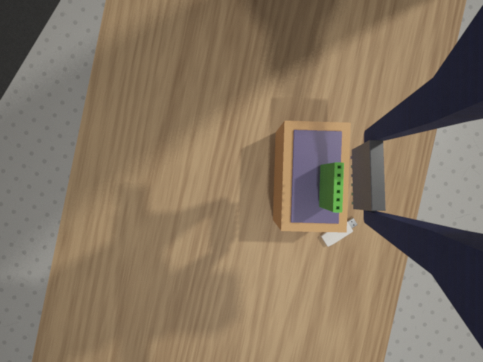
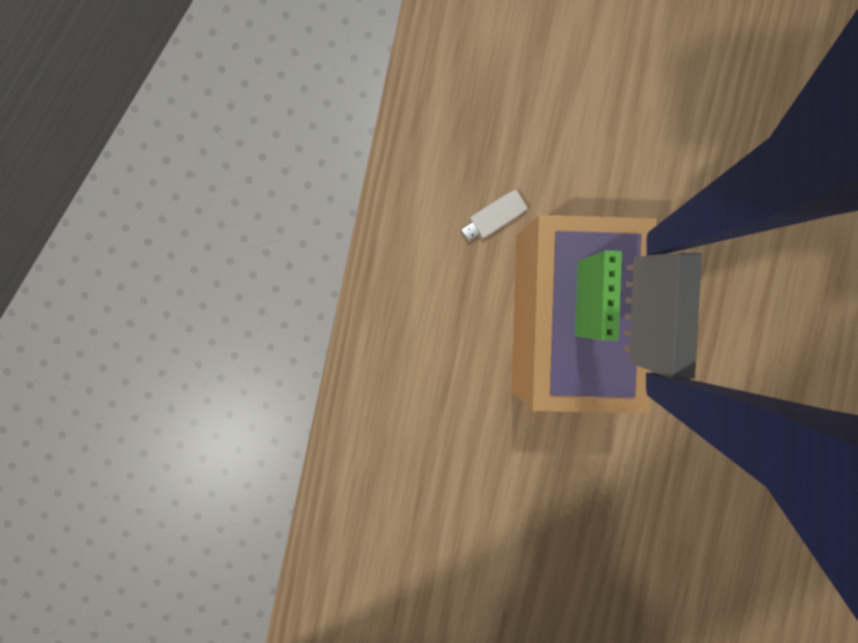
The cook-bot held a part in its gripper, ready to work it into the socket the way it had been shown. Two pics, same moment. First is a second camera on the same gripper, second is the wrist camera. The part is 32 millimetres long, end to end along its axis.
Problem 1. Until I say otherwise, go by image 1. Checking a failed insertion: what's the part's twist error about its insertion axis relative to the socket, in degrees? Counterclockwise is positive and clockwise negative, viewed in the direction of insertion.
2°

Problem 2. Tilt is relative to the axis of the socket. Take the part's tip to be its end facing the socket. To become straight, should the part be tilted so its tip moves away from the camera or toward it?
It should be tilted so its tip moves toward the camera.

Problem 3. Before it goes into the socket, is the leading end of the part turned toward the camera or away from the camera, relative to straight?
away

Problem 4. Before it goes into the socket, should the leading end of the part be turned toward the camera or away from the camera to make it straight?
toward

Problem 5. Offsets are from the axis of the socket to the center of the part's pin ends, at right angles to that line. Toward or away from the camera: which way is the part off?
Away from the camera

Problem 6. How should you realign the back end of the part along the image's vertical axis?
Tilt it down

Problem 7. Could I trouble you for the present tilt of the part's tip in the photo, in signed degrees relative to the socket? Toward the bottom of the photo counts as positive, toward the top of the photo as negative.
+4°

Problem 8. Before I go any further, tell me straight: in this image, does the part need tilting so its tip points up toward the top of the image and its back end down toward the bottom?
Yes

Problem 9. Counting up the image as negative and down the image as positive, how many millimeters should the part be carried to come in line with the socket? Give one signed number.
+4.7 mm

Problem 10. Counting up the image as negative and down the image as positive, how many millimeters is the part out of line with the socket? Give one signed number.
-4.7 mm
